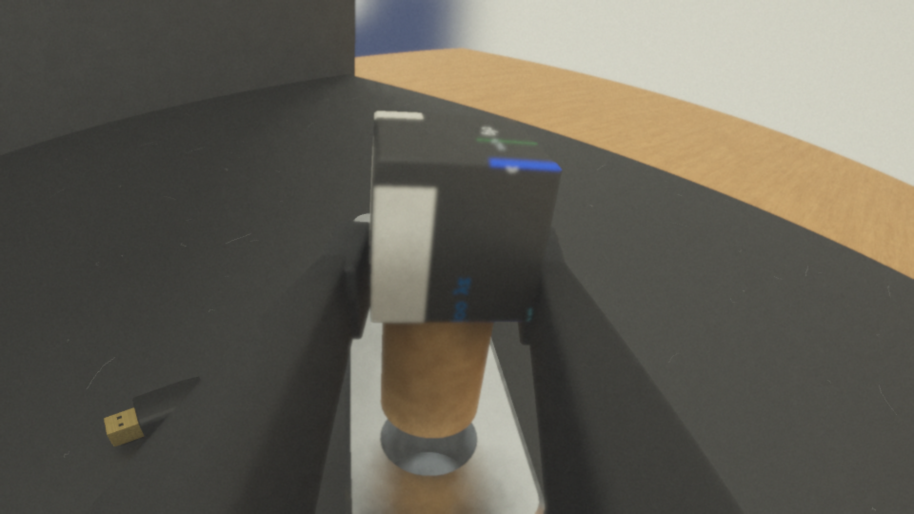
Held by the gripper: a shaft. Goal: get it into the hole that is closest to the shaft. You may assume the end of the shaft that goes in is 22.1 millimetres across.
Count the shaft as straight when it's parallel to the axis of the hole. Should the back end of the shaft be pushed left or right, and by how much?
Left, 3.0°
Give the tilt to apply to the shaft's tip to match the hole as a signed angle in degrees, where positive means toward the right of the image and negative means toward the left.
+3.0°
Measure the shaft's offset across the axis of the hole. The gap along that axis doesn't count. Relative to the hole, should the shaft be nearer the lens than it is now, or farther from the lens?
Nearer
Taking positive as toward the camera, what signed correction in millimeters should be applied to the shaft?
+2.7 mm
